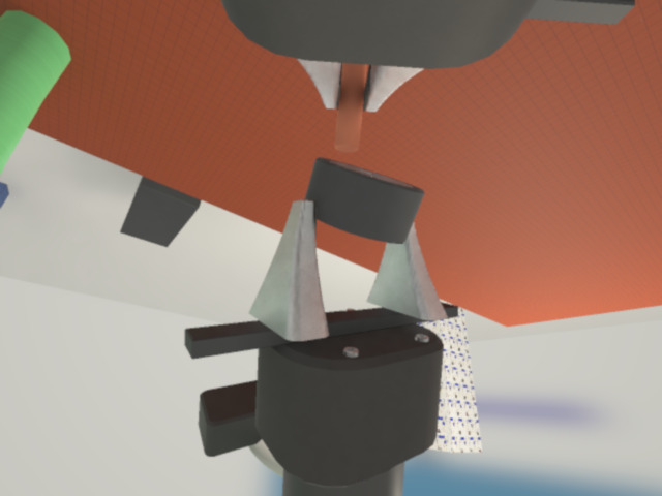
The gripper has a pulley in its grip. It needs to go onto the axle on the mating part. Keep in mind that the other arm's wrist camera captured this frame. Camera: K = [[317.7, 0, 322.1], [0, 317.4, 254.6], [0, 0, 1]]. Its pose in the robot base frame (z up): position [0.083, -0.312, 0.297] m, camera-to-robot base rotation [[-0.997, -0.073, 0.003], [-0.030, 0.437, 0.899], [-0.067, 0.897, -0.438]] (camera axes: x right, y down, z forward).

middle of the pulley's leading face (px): (370, 173)
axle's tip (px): (346, 150)
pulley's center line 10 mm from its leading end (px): (362, 198)
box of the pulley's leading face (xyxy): [316, 156, 425, 191]
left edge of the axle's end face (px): (336, 149)
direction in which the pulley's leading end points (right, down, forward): [0.28, -0.90, -0.33]
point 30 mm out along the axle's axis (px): (339, 224)
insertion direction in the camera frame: [0.09, -0.99, -0.09]
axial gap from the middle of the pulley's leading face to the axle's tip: 9.5 mm
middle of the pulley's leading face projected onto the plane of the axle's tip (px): (373, 148)

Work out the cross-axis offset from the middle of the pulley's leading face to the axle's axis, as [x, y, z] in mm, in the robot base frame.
[9.9, 5.9, -3.8]

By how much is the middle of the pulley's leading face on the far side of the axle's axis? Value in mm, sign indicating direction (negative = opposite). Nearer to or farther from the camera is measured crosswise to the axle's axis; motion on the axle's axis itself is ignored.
-6.2

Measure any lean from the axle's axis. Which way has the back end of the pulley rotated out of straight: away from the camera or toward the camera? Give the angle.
Away from the camera, 13°

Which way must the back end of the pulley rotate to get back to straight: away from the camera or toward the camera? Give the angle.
Toward the camera, 13°

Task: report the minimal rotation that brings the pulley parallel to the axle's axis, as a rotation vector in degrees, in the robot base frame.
[14, -10, 6]

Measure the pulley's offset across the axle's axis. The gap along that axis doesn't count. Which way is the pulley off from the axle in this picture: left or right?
right

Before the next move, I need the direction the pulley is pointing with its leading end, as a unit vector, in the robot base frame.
[-0.22, -0.70, -0.68]

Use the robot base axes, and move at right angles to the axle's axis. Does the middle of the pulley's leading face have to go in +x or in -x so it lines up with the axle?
+x
